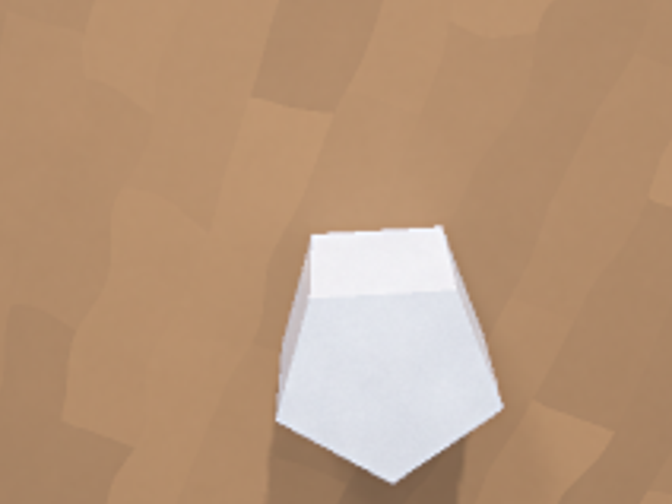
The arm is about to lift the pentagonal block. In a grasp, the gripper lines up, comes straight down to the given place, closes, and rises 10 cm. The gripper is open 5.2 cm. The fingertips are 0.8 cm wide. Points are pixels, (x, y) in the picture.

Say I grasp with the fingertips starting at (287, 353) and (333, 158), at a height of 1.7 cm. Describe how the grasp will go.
A finger hits the pentagonal block on the way in.
